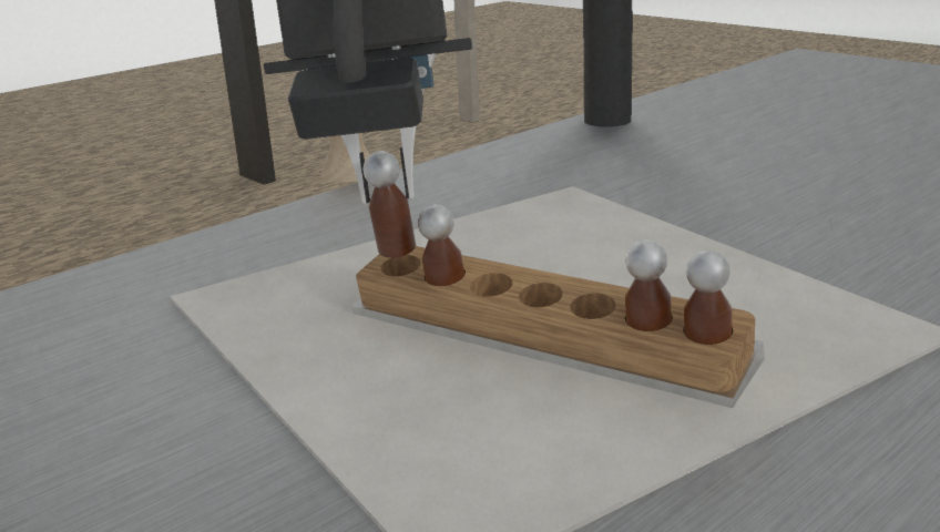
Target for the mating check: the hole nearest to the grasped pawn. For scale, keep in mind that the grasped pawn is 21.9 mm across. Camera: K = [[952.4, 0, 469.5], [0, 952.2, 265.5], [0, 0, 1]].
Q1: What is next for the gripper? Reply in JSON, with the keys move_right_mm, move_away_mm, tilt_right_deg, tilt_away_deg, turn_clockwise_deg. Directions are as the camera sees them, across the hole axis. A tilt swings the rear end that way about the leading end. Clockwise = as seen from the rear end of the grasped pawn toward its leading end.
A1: {"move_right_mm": 0.1, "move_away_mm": 0.1, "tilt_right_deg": 0, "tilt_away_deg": 0, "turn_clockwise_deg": 0}
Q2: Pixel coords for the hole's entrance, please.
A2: (400,265)
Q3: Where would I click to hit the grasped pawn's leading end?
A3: (397,248)
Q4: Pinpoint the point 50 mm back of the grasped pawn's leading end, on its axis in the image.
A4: (381,168)
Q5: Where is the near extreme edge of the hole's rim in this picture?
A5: (402,275)
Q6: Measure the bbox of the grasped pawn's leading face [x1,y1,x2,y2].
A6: [378, 238, 415, 257]
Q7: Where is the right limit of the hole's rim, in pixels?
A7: (420,261)
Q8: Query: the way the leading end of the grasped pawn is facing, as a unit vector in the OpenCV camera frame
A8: [0.13, 0.85, 0.52]
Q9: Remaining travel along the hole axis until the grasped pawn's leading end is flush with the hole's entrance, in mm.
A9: 12 mm
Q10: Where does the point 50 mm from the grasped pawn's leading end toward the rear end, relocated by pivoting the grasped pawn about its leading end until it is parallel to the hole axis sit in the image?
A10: (381,168)
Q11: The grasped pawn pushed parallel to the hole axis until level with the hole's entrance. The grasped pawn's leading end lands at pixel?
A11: (400,265)
